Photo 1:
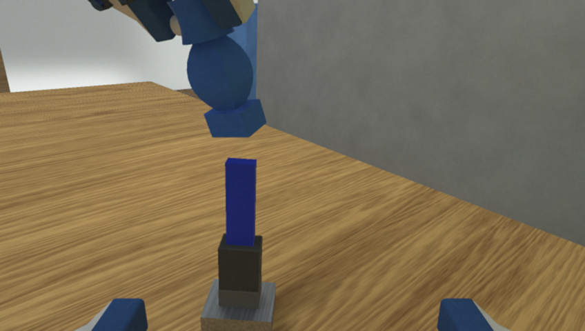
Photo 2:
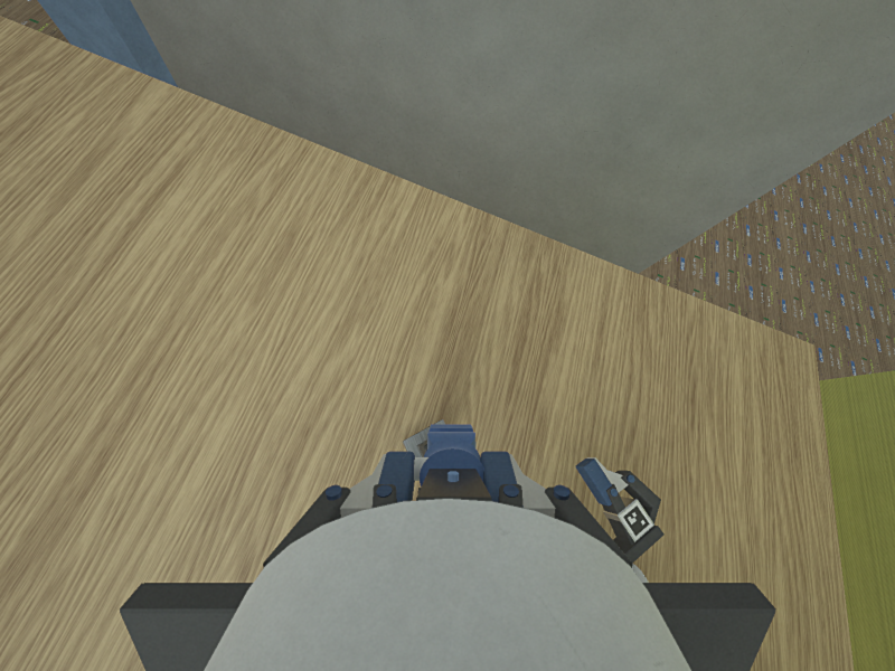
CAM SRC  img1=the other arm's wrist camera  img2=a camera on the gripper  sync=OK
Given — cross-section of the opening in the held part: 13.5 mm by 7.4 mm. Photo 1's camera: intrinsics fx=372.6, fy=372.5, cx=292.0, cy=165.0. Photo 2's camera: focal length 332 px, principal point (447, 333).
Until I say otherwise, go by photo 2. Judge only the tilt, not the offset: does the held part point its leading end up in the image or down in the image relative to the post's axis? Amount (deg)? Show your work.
Leading end at (451, 439)
50 mm back along its center line: (452, 472)
If it were straight, that would be at (481, 438)
The difference has a component of 34.3 px down in the image
At about 3.03 px/mm, that's 34.3 / 3.03 = 11.3 mm
Its back end leans asin(11.3 / 50) = 13° that way, so its leading end points up in the image
Answer: 13° up
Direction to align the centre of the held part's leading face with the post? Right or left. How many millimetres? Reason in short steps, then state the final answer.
Leading end at (451, 439), post at (455, 449)
Gap along the axis ≈ 11.6 mm
Pushed straight on, it lands at (446, 439)
Its miss has a component of 9.3 px left
Scale that way ≈ 1.85 px/mm
Offset = 9.3 / 1.85 = 5.0 mm
Answer: 5.0 mm right
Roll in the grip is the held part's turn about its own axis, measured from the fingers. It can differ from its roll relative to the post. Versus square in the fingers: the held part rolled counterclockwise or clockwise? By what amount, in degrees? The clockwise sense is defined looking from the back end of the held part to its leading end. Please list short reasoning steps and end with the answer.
Across its leading end, its midline runs from (430, 439) to (471, 439)
Square in the fingers, that would run from (430, 439) to (471, 439)
So it's rolled about 0°
Answer: 0°
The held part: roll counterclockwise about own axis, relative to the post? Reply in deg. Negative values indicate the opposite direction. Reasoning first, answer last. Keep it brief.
Across its leading end, its midline runs from (430, 439) to (471, 439)
Matched to the post, that would run from (432, 448) to (469, 429)
So it's rolled about 27° clockwise
Answer: -27
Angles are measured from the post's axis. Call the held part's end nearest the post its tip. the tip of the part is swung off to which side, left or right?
right
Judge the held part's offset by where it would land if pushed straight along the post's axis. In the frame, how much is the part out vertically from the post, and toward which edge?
5.4 mm, toward the top edge
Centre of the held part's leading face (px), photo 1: (239, 130)
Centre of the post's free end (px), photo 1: (241, 161)
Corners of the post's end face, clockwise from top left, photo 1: (227, 157), (256, 159), (254, 165), (225, 163)
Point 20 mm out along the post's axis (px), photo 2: (465, 451)
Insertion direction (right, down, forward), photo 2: [-0.21, 0.30, 0.93]
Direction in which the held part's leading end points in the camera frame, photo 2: [0.00, 0.09, 1.00]
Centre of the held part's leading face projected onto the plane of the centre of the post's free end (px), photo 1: (239, 155)
